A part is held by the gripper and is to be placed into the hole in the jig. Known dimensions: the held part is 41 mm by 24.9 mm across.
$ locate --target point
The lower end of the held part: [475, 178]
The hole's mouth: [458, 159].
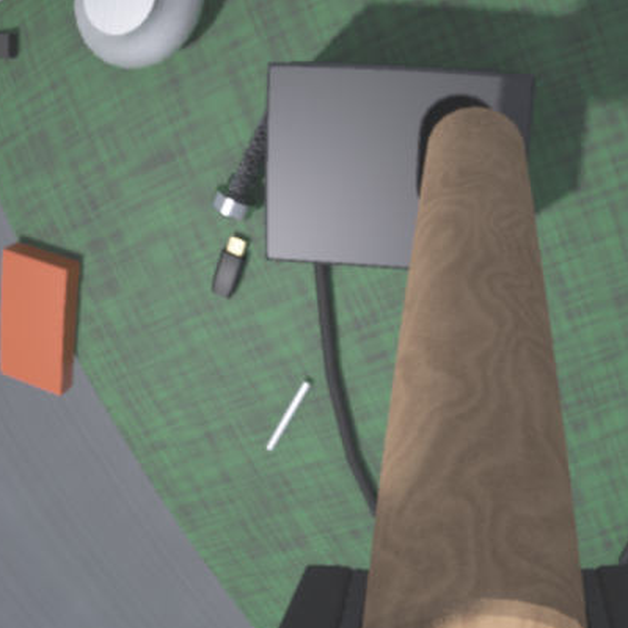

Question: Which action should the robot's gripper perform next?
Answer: Tilt the part's rear end 16° toward the top of the picture, pivoting on its tip. Twist it 4° clockwise, as seen from its rear end. Shift the part 0.005 m to the left and 0.001 m toward the bottom of the picture. Then push it straight in.

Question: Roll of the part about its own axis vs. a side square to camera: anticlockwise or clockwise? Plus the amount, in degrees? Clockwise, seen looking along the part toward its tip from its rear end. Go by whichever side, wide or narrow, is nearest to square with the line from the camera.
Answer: 0°
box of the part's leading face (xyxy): [432, 110, 519, 240]
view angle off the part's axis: 26°
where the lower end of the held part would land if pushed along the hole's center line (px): [474, 157]
